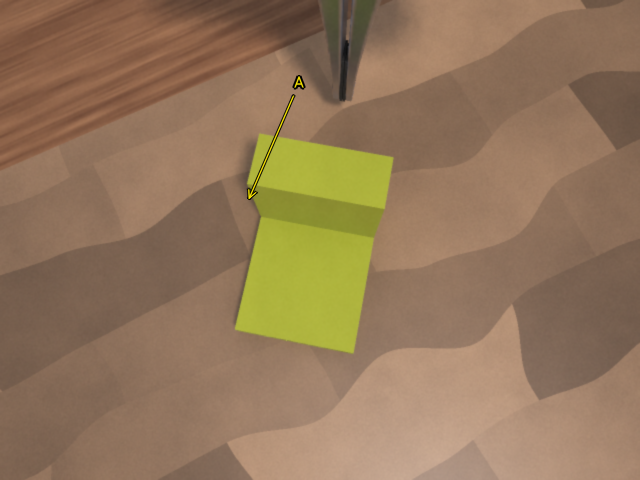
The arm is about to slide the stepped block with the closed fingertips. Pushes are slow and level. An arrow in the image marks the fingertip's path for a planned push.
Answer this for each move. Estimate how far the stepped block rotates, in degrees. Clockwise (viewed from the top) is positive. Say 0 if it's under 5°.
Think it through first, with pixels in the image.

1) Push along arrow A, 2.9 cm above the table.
Center of mass: (316, 223)
Path: (293, 95) to (249, 198)
Looking along the push, its line passes 2.8 cm right of the center of mass.
Pushing on the right turns it counterclockwise.
Answer: -32
